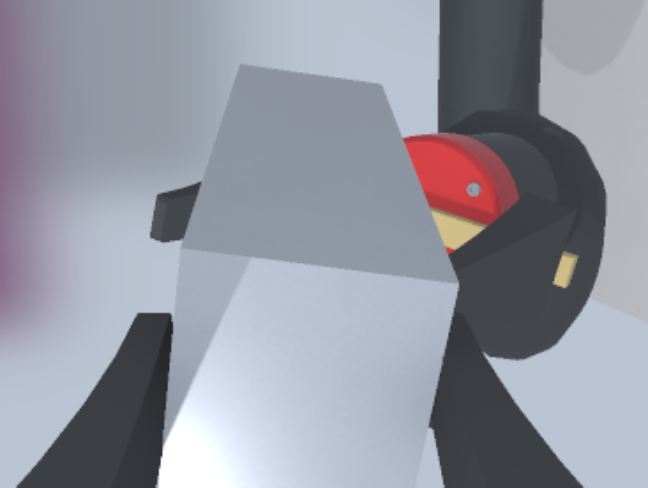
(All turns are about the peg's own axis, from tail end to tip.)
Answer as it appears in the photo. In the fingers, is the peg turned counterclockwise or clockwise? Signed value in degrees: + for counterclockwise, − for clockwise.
-8
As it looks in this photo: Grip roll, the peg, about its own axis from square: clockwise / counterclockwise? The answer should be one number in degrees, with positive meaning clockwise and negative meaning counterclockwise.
8
